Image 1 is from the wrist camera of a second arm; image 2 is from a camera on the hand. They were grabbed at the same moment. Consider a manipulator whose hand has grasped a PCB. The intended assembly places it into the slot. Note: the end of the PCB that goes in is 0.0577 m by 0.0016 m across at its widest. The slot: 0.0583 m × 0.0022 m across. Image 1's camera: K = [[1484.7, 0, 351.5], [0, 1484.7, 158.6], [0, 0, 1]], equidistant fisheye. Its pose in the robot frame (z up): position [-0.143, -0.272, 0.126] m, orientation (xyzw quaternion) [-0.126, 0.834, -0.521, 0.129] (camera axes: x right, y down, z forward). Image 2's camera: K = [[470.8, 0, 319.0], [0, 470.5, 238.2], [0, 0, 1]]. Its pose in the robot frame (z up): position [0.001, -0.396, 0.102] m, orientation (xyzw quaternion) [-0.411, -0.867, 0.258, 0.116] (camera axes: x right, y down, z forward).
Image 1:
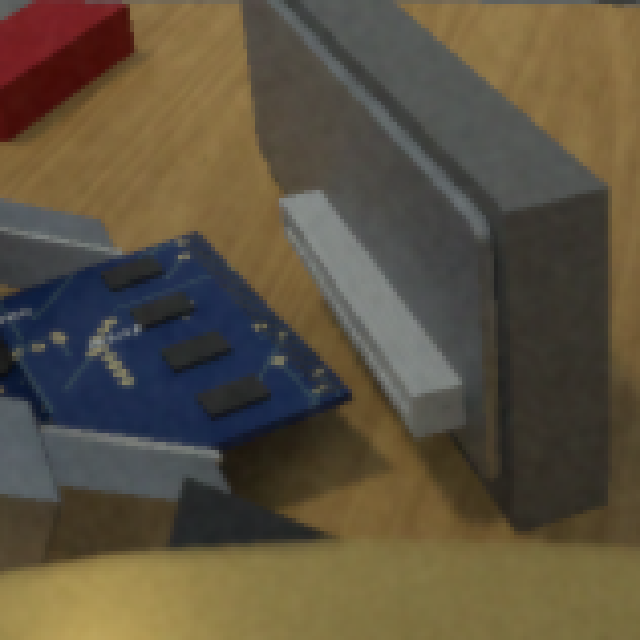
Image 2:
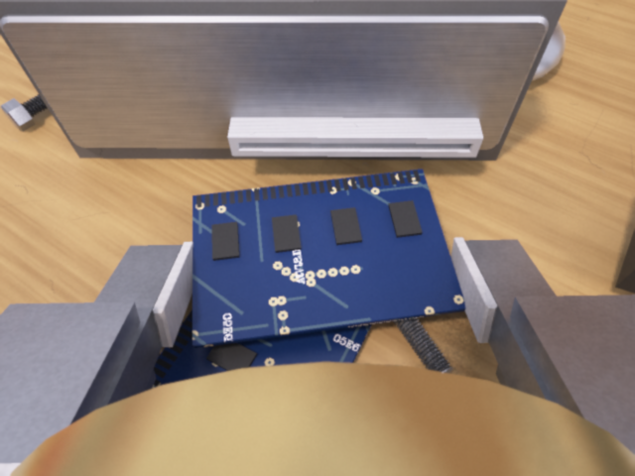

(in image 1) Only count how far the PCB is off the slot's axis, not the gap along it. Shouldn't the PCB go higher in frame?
No
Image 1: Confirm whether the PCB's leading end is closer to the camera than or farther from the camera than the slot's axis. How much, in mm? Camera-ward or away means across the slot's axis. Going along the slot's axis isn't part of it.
11.7 mm farther
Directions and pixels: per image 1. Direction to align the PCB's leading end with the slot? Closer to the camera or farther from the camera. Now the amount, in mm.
11.7 mm closer
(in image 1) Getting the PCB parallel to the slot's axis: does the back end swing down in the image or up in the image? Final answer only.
up
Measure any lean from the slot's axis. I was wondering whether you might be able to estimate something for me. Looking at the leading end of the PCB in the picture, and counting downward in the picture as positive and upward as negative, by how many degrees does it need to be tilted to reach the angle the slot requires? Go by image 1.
+6°
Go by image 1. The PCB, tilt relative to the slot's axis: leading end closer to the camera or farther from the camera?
farther
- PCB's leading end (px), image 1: (267, 307)
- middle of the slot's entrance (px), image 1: (339, 305)
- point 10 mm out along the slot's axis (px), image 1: (274, 321)
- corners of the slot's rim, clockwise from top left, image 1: (285, 217), (406, 401), (407, 414), (286, 229)
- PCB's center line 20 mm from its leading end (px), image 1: (147, 350)
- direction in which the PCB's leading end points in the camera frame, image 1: [0.88, -0.29, 0.37]
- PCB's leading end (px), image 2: (309, 183)
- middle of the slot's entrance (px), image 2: (354, 147)
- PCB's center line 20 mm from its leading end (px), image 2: (320, 252)
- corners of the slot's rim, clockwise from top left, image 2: (239, 143), (470, 144), (468, 151), (240, 149)
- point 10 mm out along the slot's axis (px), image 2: (355, 177)
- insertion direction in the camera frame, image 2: [0.02, -0.84, 0.54]
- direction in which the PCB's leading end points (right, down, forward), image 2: [-0.14, -0.85, 0.51]
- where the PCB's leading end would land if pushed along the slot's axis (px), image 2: (310, 158)
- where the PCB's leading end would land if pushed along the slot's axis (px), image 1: (320, 294)
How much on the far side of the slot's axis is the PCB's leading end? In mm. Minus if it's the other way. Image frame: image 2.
4.0
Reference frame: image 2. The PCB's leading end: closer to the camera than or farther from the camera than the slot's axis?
farther
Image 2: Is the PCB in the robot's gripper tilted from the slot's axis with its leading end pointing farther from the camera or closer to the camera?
closer
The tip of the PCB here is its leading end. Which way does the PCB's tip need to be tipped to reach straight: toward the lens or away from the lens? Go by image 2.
Away from the lens, by 2°.
